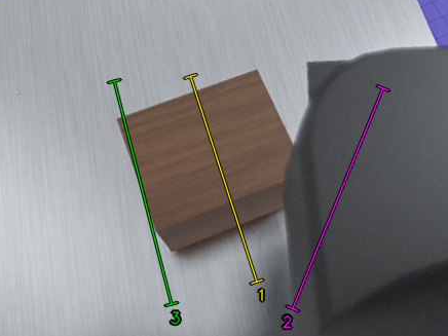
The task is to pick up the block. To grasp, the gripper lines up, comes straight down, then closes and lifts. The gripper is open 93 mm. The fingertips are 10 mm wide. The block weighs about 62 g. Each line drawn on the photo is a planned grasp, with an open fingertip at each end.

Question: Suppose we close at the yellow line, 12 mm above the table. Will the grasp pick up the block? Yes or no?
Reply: Yes
